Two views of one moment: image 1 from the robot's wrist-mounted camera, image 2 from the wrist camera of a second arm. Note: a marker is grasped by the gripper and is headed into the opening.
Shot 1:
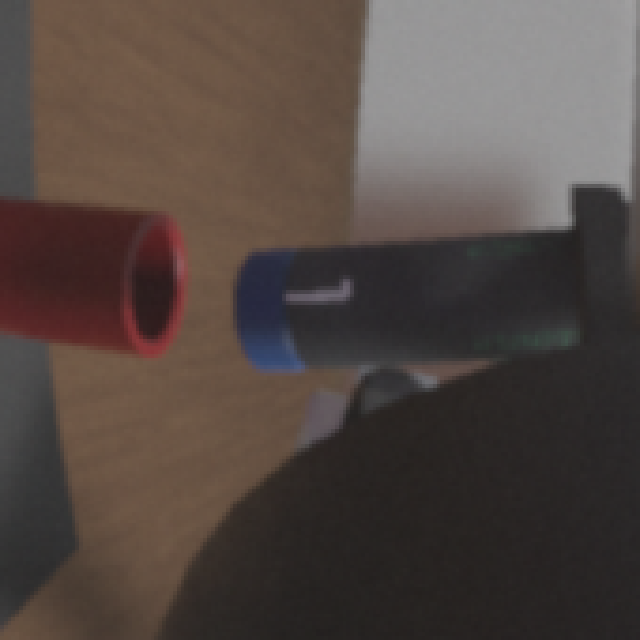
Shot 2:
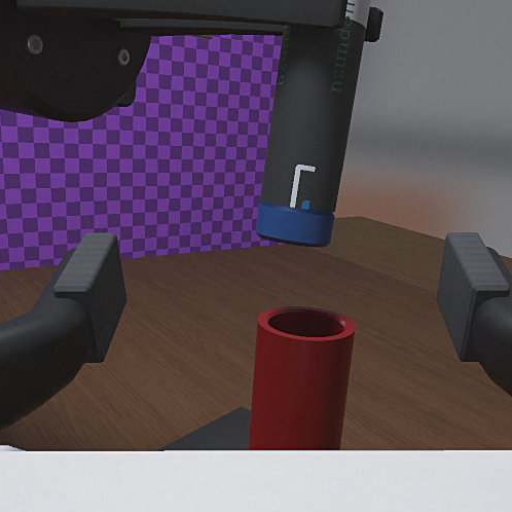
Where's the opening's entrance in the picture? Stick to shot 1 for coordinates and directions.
(157,284)
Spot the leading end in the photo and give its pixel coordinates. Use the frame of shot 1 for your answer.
(254,310)
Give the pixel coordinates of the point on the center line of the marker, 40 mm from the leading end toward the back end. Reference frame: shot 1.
(511,295)
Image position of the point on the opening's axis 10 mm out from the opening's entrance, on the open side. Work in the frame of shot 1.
(211,290)
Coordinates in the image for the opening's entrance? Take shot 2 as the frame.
(306,322)
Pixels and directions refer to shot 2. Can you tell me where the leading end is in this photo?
(292,241)
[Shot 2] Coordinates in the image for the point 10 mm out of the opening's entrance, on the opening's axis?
(309,284)
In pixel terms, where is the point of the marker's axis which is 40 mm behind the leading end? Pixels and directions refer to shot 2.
(318,71)
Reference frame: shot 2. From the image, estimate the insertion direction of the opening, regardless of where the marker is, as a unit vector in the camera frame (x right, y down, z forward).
[-0.08, 0.94, 0.32]
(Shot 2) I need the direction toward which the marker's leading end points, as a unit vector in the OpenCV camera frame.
[-0.15, 0.97, 0.21]
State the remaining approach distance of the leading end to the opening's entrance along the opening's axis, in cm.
1.98 cm
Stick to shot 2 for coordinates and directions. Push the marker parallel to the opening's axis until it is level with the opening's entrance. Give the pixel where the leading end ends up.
(285,316)
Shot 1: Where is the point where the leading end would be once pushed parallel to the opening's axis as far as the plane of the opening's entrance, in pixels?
(142,298)
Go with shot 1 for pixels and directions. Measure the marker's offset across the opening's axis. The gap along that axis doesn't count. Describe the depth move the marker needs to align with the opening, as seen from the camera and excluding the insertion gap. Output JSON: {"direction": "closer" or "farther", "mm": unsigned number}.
{"direction": "farther", "mm": 5.6}
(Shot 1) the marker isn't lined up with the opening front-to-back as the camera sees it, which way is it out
forward, toward the camera
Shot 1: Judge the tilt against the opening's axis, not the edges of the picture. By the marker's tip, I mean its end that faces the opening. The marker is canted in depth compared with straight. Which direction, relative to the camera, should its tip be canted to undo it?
Toward the camera
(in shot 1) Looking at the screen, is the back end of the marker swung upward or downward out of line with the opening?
upward
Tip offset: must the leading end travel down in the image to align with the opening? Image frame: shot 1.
No
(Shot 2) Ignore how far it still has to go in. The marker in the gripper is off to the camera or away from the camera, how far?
Away from the camera, 2.9 mm.
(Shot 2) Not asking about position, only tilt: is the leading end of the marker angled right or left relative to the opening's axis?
Left
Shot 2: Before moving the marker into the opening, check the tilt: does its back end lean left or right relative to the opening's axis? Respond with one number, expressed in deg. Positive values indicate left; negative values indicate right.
-4
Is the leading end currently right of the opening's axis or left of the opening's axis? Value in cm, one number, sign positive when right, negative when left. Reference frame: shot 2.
-0.53
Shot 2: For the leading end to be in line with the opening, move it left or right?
Right
